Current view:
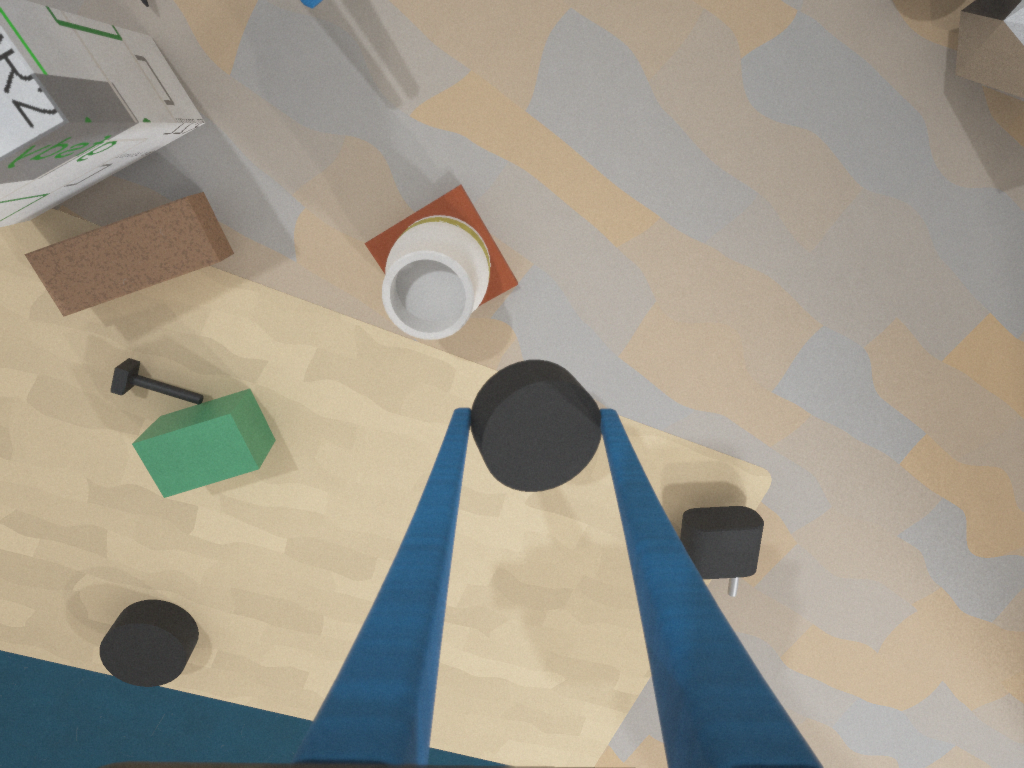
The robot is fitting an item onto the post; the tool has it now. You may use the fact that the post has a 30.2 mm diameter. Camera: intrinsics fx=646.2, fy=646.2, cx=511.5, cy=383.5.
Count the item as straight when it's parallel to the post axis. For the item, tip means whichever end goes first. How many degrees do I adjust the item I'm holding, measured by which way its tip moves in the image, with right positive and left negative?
17°
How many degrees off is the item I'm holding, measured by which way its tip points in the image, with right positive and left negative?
-17°
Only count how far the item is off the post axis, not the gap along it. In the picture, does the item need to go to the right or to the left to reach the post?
It needs to go to the left.
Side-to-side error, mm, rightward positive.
37.1 mm
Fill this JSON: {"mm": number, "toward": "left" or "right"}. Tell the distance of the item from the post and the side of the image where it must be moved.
{"mm": 37.1, "toward": "left"}
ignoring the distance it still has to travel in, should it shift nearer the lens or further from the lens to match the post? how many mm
nearer the lens, 24.1 mm
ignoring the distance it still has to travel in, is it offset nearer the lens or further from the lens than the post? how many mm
further from the lens, 24.1 mm
